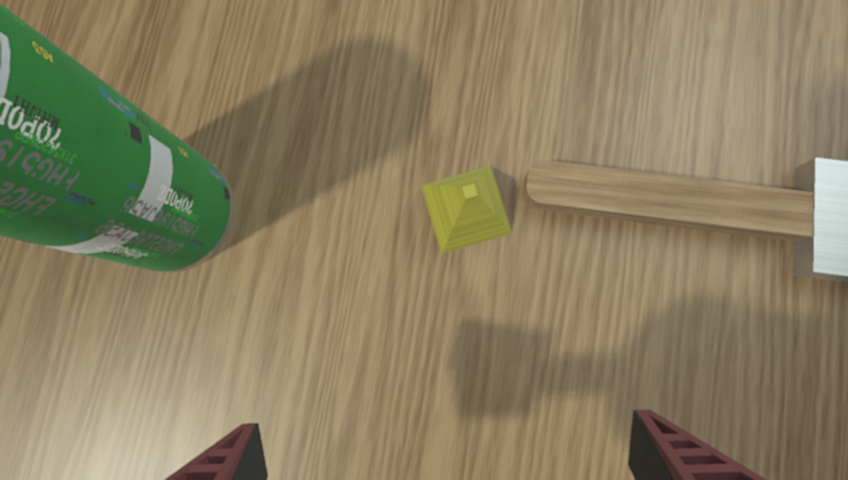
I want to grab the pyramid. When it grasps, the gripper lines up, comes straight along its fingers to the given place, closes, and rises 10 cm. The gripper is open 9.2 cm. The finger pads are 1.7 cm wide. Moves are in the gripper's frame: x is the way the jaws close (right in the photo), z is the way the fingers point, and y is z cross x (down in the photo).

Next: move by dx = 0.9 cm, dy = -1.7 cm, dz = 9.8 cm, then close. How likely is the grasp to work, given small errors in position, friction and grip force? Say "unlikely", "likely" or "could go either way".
unlikely
